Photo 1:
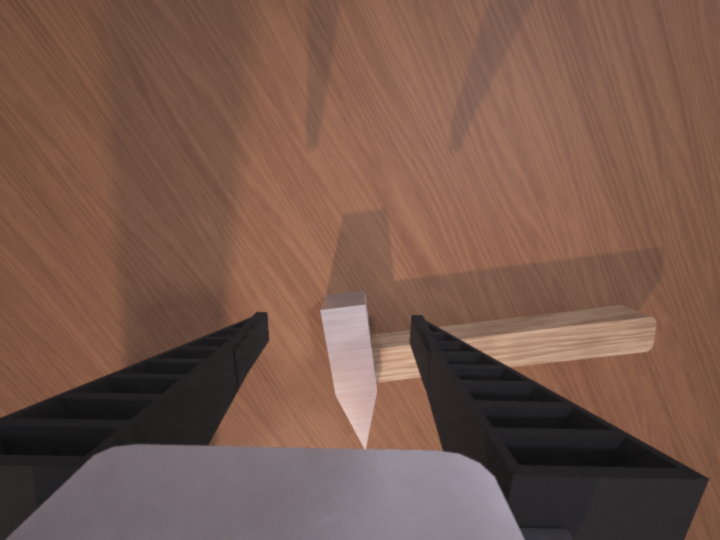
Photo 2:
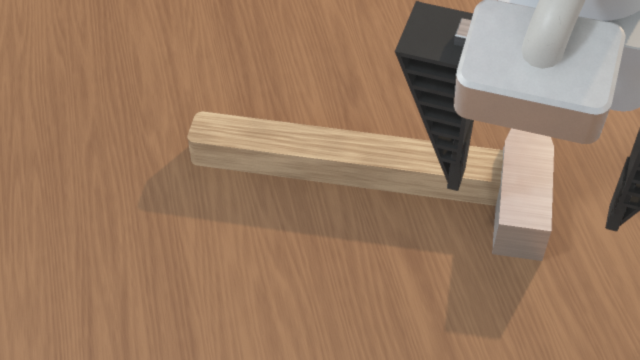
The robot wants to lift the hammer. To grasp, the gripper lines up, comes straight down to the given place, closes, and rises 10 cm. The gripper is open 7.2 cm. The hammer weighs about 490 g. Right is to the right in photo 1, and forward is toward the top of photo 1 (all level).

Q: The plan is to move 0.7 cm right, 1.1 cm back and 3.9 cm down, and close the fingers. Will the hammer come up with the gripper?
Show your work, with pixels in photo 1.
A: Open fingertips: [300, 315] and [410, 317]
Their height above the table: 0.8 cm
Way in: clear.
The fingers overlap it by 1.8 cm from their tips.
Width at the pads: 2.7 cm
Once gripped, the pads press on it about 5° from head-on.
Weight: about 490 g
Center of mass: [368, 356], 3.0 cm horizontally from the middle of where it's gripped
The pads can hold that.
Answer: Yes

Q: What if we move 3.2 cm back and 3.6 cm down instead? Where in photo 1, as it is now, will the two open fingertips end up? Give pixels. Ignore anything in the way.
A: [290, 346] and [398, 348]

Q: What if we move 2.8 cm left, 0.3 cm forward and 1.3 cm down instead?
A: [225, 310] and [355, 312]
